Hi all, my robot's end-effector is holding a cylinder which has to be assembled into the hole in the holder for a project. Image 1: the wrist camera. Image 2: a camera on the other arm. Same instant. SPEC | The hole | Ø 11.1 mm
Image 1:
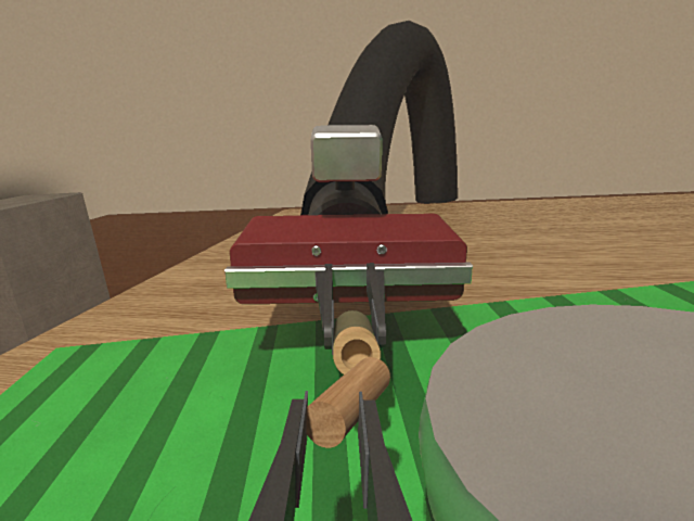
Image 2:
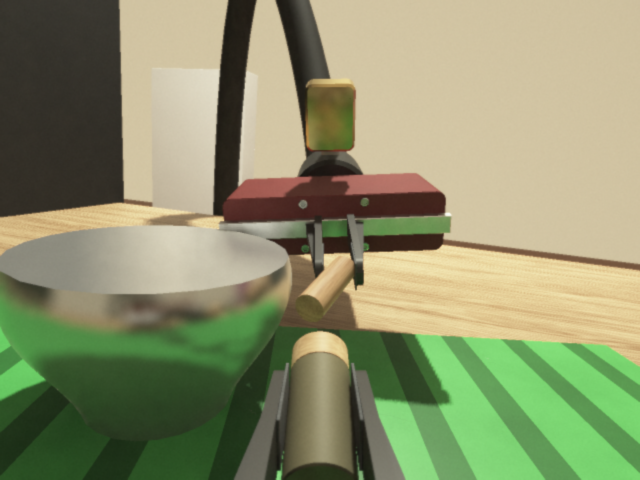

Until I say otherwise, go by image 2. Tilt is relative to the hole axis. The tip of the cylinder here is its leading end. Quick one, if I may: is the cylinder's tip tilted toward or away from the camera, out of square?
Toward

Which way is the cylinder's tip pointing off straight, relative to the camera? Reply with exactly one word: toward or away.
toward

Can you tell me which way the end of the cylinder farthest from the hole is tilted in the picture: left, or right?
Right

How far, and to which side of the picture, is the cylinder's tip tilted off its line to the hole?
24° to the left

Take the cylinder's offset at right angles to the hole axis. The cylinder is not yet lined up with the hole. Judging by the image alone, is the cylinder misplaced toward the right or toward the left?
Toward the left

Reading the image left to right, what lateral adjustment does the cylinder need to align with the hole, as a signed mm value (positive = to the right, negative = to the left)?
+3.7 mm
